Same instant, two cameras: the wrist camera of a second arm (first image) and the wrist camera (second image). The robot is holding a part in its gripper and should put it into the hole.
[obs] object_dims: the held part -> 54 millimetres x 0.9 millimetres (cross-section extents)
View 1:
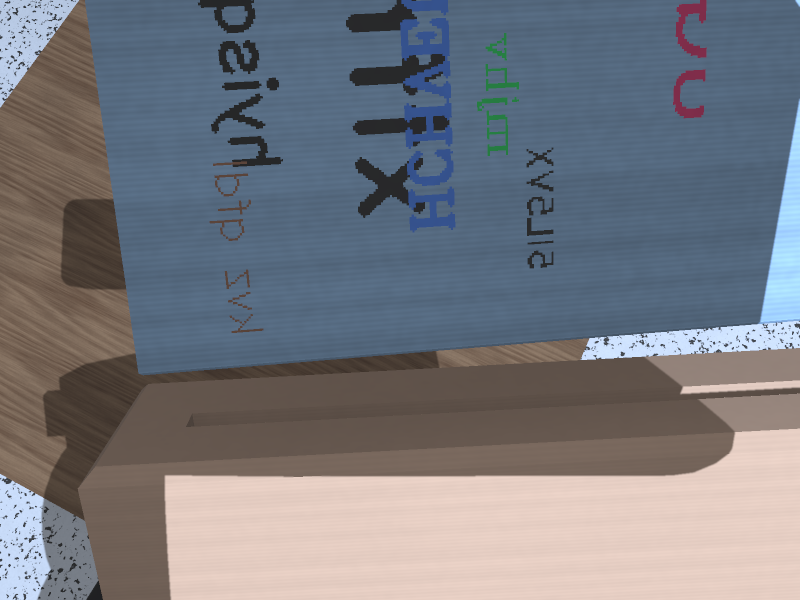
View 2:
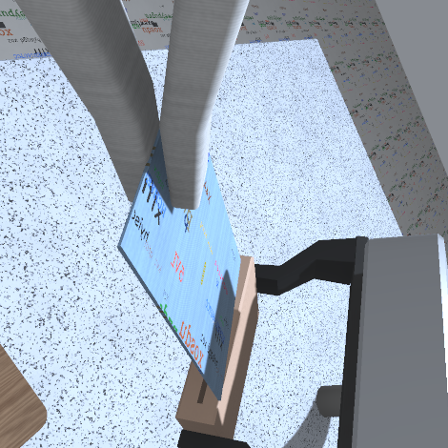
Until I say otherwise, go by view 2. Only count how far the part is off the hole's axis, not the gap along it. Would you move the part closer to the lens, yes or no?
No

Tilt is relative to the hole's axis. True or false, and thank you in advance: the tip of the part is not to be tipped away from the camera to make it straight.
False

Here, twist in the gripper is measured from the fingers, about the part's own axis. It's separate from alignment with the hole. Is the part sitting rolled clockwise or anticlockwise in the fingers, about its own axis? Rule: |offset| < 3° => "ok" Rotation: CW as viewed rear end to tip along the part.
ok
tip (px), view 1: [595, 336]
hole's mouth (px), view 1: [579, 398]
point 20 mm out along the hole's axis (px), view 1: [587, 108]
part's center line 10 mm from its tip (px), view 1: [597, 170]
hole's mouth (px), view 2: [219, 328]
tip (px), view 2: [230, 323]
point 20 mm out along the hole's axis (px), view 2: [212, 303]
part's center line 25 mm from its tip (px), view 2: [216, 288]
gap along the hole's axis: 0.71 cm
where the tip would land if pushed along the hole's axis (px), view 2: [232, 331]
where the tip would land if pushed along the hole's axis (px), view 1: [591, 438]
